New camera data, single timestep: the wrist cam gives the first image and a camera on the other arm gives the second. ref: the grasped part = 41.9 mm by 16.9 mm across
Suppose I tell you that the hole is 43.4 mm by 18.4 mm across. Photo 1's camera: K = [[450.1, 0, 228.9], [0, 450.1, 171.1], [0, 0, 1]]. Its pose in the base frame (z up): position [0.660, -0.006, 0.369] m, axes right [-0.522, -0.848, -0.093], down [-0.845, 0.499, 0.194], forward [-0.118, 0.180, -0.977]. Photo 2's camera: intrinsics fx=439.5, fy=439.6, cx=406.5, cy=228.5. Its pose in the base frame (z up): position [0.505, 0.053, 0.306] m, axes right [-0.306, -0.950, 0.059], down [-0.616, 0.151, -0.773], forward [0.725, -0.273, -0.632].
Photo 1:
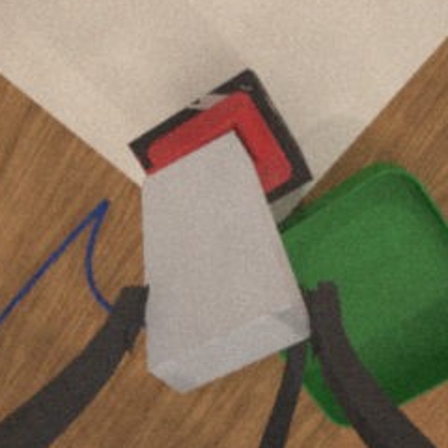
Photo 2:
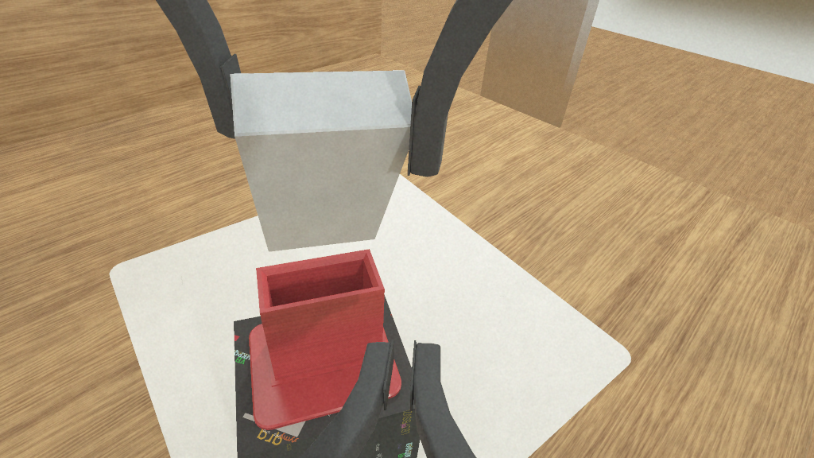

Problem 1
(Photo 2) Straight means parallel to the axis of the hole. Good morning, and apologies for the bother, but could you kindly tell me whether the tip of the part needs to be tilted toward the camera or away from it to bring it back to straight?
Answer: Toward

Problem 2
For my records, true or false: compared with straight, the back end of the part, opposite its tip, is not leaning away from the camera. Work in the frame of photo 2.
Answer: True

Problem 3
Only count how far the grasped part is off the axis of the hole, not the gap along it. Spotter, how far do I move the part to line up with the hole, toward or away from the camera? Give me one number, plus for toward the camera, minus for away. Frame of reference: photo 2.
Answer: +4 mm

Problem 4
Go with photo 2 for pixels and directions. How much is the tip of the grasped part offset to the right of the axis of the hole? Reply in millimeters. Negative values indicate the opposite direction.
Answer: 2

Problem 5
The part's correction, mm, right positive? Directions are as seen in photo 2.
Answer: -2 mm

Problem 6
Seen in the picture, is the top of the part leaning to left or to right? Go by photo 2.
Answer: right

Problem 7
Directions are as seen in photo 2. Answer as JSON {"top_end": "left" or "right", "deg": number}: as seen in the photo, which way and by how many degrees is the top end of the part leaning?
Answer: {"top_end": "right", "deg": 2}

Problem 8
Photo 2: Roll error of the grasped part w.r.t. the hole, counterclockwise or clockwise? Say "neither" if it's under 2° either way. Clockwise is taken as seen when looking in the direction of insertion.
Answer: clockwise

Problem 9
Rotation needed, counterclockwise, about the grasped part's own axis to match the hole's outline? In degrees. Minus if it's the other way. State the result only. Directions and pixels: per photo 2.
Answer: 3

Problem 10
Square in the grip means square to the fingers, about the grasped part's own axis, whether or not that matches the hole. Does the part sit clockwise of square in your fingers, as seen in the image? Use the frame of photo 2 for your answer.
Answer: No
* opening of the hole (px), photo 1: (205, 168)
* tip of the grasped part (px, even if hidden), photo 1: (196, 169)
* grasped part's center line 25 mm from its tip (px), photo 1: (204, 210)
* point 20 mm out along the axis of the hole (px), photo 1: (198, 177)
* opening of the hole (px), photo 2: (319, 278)
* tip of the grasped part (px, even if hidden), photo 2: (320, 226)
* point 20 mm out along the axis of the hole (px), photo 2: (316, 243)
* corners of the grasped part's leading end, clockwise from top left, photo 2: (266, 213), (367, 203), (373, 238), (270, 250)
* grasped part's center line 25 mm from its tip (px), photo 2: (321, 200)
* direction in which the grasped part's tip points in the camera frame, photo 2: [-0.20, 0.36, 0.91]
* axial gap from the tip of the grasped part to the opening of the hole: 26 mm
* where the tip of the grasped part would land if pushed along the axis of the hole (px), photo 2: (324, 271)
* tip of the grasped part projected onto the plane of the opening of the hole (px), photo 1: (205, 158)
